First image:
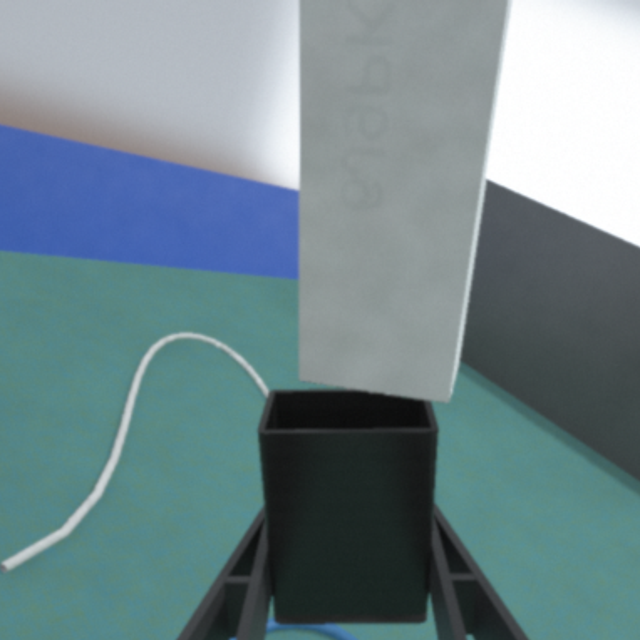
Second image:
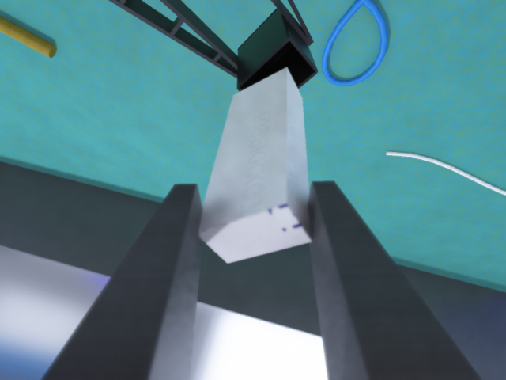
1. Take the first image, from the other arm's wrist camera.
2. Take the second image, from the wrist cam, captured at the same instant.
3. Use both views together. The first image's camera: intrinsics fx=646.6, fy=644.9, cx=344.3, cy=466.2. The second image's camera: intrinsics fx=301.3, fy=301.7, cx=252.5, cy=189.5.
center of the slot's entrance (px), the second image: (276, 79)
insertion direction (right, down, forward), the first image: [0.02, 0.88, 0.47]
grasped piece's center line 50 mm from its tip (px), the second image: (260, 168)
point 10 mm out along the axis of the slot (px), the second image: (278, 90)
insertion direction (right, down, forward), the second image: [-0.03, -0.72, 0.69]
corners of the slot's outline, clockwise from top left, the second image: (239, 87), (289, 40), (315, 71), (266, 112)
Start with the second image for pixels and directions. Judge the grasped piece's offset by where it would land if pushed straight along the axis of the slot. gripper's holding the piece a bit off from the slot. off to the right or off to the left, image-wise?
to the left
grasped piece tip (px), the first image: (381, 373)
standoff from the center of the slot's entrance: 6.8 mm
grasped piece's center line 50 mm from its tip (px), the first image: (406, 48)
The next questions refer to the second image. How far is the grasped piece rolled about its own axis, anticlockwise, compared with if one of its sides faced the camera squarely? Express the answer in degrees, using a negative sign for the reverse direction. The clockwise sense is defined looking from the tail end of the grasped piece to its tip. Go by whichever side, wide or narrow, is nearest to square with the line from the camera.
+34
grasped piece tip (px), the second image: (267, 96)
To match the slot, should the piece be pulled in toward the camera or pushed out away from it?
Pulled in
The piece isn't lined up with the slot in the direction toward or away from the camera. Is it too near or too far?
Too far
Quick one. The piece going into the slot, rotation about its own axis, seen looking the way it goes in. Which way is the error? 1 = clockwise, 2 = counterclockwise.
1
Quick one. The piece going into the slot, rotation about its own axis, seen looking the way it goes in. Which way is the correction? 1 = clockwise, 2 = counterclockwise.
2
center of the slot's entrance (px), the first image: (348, 408)
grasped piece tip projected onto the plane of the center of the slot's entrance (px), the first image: (380, 408)
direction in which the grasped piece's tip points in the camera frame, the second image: [0.08, -0.69, 0.72]
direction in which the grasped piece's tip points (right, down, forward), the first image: [-0.04, 0.83, 0.56]
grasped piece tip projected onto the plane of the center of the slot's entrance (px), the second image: (266, 88)
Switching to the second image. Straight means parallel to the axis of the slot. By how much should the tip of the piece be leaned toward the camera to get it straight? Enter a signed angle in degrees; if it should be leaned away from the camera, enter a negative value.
3°
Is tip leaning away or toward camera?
away
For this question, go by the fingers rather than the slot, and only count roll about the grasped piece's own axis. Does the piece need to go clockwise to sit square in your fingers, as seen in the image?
Yes
